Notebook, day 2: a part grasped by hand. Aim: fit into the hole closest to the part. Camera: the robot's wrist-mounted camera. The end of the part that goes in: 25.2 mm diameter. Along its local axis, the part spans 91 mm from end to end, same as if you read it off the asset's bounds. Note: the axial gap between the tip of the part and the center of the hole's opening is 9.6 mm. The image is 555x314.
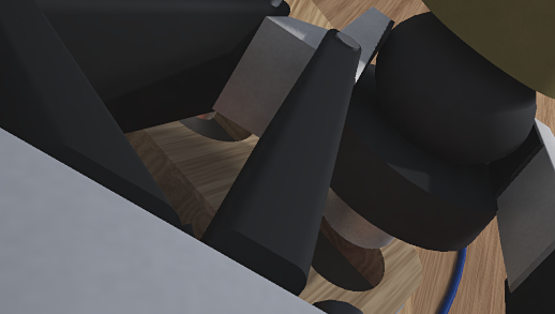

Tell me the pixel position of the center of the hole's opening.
(343, 248)
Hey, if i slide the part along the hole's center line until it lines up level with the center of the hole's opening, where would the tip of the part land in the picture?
(339, 237)
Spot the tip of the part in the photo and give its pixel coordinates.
(356, 215)
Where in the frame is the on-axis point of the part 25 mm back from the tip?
(404, 152)
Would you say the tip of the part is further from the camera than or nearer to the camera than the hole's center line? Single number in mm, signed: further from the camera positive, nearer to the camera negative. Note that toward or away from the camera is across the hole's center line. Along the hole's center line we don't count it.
+3
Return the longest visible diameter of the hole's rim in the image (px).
99
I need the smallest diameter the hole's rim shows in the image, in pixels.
64
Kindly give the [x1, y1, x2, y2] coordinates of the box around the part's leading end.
[320, 184, 391, 248]
